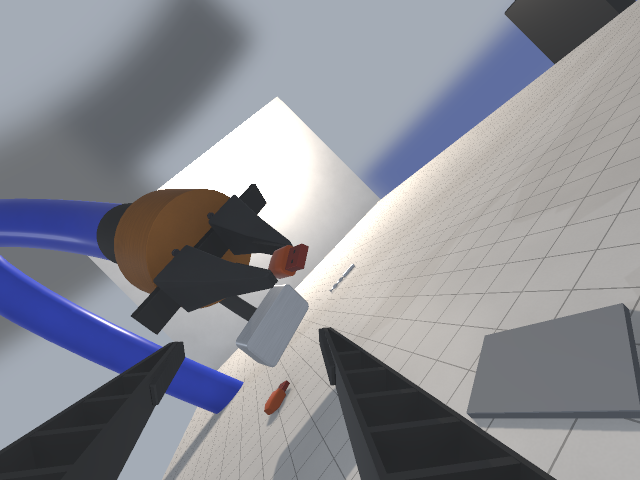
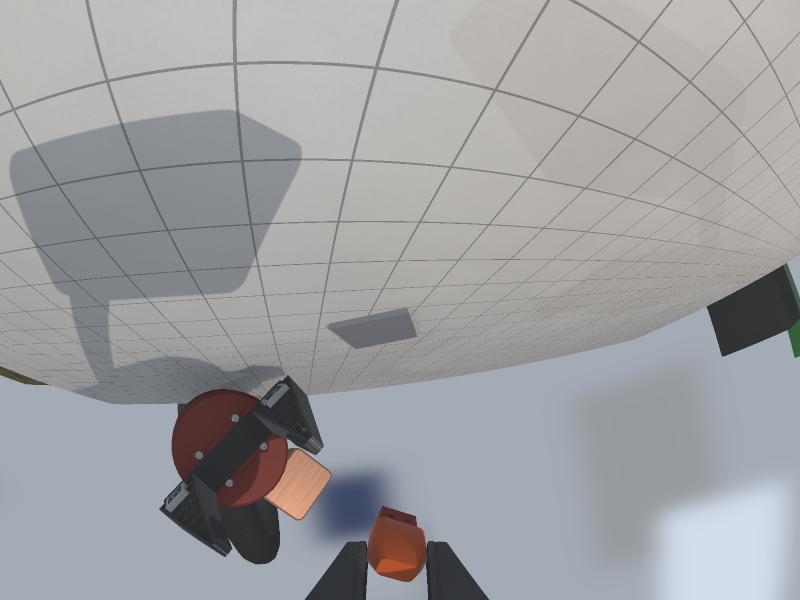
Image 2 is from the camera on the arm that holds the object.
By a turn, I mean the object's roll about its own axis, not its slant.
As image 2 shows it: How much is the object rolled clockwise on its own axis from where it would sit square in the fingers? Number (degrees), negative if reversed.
21

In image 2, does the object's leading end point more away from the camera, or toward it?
Away

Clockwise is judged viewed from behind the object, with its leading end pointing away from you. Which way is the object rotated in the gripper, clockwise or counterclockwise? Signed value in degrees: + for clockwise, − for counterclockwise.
21
